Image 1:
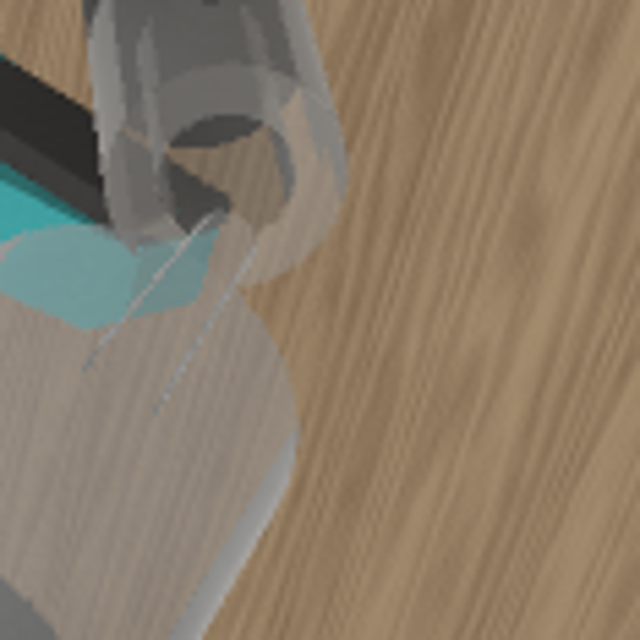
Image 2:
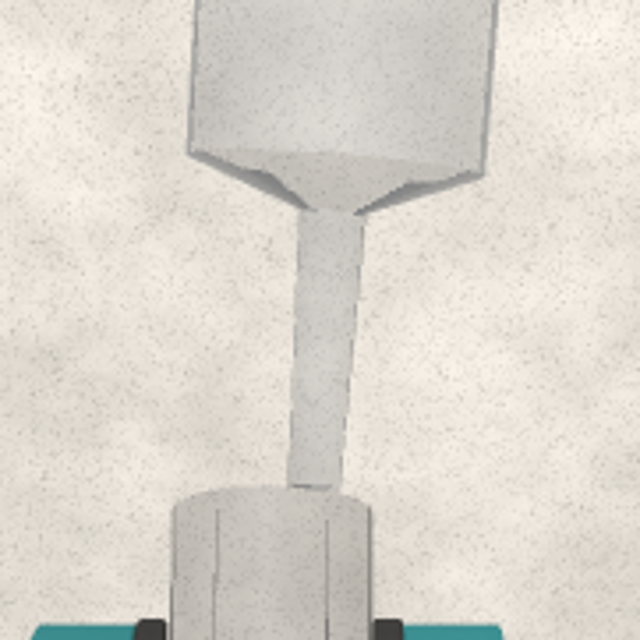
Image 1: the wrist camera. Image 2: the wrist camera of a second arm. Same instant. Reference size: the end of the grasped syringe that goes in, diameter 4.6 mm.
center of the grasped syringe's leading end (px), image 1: (225, 241)
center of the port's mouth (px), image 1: (225, 179)
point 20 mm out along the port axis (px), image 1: (258, 340)
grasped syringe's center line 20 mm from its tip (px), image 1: (117, 393)
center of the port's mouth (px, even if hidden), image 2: (272, 513)
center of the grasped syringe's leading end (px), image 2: (313, 487)
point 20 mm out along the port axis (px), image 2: (274, 242)
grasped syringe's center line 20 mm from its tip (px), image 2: (333, 194)
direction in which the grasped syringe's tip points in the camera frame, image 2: [-0.07, 0.98, 0.18]
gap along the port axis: 2.1 mm
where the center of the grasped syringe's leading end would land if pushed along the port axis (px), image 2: (313, 516)
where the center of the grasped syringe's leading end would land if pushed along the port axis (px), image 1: (222, 225)
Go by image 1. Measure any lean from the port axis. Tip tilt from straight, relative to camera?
6° away from the camera.
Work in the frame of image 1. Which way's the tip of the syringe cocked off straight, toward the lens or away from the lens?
Away
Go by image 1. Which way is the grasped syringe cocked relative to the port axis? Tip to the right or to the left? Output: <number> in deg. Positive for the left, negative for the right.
-20
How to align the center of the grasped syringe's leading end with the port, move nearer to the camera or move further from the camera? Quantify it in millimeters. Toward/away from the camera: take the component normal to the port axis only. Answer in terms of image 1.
nearer, 2.8 mm
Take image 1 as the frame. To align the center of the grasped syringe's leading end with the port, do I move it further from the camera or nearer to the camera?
nearer
